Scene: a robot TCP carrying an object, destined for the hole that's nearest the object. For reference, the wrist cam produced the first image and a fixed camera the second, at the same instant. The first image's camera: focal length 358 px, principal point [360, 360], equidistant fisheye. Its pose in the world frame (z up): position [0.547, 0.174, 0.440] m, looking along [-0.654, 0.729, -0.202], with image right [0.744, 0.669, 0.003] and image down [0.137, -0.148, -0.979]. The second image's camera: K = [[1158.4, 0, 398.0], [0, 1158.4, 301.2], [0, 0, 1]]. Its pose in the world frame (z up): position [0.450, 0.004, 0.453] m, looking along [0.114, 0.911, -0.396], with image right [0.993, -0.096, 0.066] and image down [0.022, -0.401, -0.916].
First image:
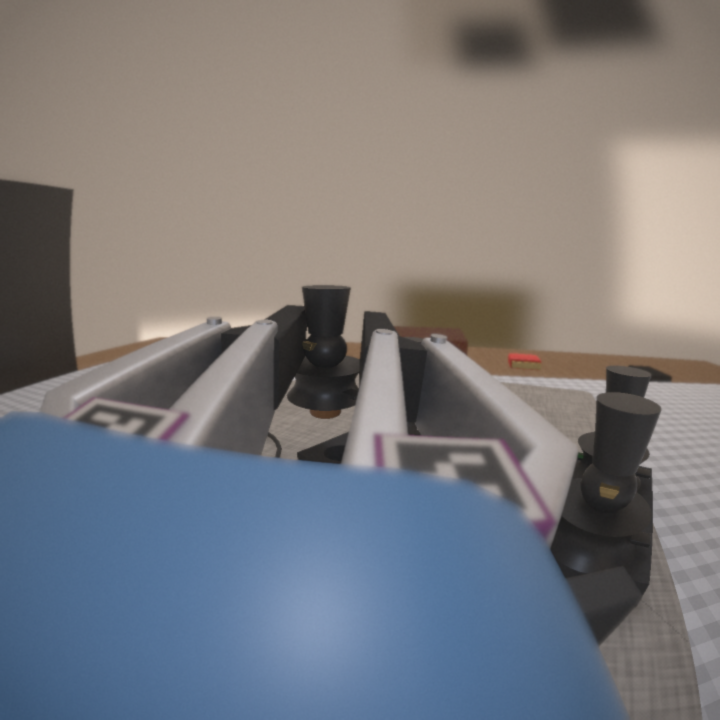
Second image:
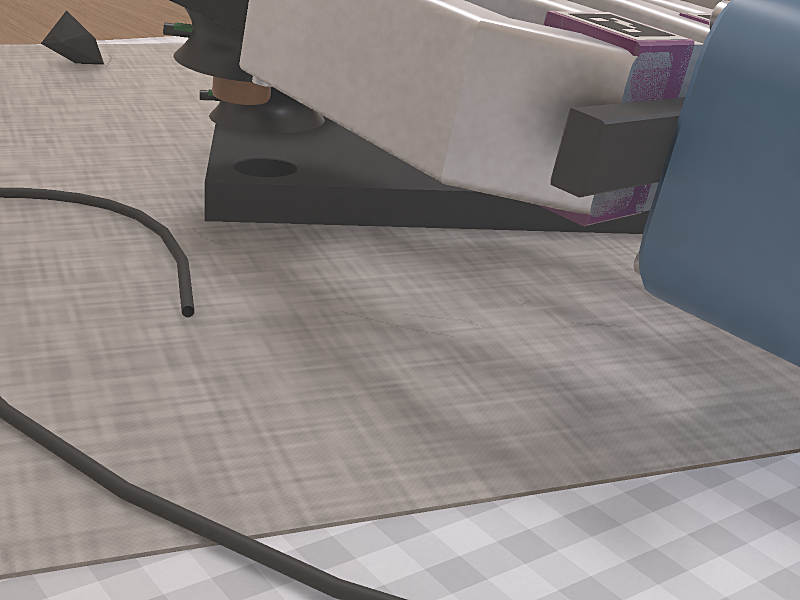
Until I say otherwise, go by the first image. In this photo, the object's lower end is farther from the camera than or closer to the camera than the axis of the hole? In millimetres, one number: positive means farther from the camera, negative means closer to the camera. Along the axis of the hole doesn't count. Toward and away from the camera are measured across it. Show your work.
The first image: bottom at [325, 412], hole at [341, 452]
The second image: bottom at [240, 96], hole at [265, 167]
Let g be the gap along the axis, d the offset away from the first image's camera, and s the offset to the right in the first image
s ≈ -6.4 mm
In the first image it looks 16.6 mm out along the axis: 0.9 g + 0.45 d + 0.01 s = 16.6
In the second image it looks -6.0 mm across the axis (right is positive): -0.72 d + 0.69 s = -6.0
Solving: g = 17.4 mm, d = 2.2 mm
Answer: 2.2
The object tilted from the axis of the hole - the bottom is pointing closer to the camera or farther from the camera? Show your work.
If it were straight, the object would be seen about 70° from end-on
It's seen about 65° from end-on
Its upper end leans 70 - 65 = 5° closer to the camera, so its bottom points farther from the camera
Answer: Farther
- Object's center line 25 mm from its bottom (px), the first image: [325, 353]
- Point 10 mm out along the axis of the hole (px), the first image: [341, 430]
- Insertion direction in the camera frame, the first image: [0.00, 0.98, 0.20]
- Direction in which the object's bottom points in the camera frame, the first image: [-0.03, 0.96, 0.28]
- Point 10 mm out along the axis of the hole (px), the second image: [266, 126]
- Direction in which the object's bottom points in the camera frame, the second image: [-0.14, 0.89, 0.42]
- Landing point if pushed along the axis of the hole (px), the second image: [240, 170]
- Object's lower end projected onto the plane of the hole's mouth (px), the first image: [326, 450]
